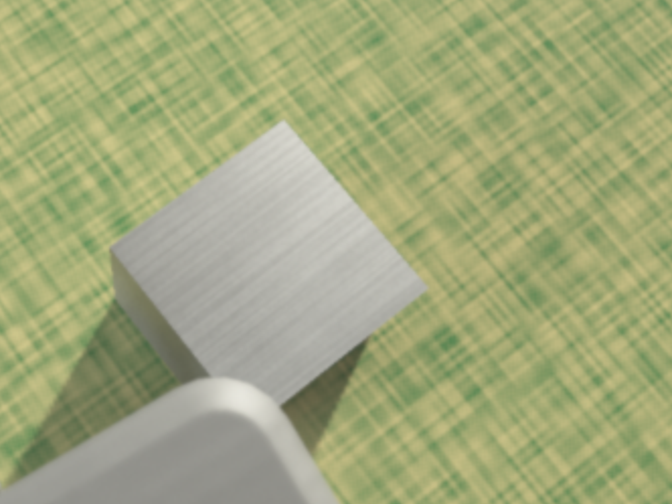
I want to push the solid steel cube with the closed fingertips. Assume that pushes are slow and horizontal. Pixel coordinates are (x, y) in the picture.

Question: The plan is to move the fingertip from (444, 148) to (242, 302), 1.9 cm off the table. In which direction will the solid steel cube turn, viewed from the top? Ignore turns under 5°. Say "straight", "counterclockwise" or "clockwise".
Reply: straight
